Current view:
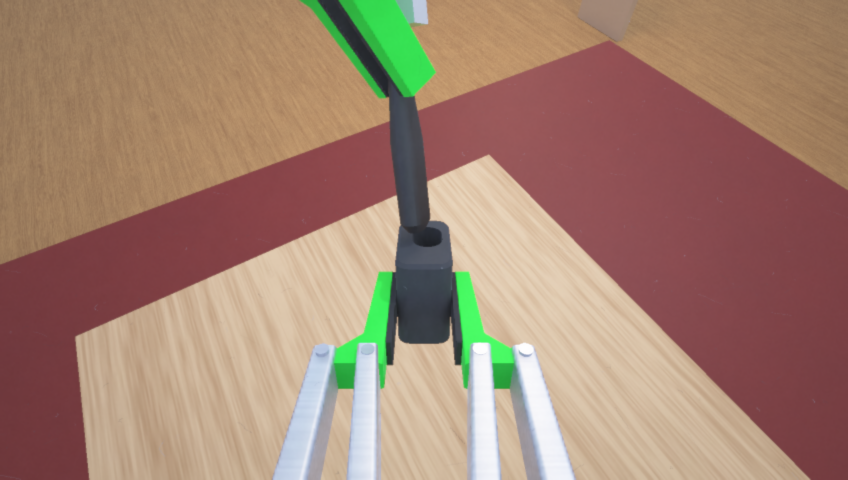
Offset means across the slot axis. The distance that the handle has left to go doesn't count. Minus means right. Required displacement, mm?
-4.4 mm

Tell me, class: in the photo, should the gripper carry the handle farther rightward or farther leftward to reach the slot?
It should carry it farther rightward.

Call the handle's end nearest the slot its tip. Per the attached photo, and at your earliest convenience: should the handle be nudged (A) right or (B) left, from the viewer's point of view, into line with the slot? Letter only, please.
A

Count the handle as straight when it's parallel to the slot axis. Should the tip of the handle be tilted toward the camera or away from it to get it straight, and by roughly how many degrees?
Away from the camera, 9°

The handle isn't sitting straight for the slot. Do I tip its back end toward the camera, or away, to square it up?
Toward

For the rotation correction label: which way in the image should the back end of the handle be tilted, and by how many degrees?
Right, 6°

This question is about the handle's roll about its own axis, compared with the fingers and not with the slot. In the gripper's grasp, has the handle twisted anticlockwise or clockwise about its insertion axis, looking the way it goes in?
Anticlockwise

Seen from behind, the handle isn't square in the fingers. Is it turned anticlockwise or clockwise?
anticlockwise

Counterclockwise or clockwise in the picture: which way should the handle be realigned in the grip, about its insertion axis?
clockwise

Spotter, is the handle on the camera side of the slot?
Yes

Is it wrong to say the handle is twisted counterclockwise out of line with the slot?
Yes
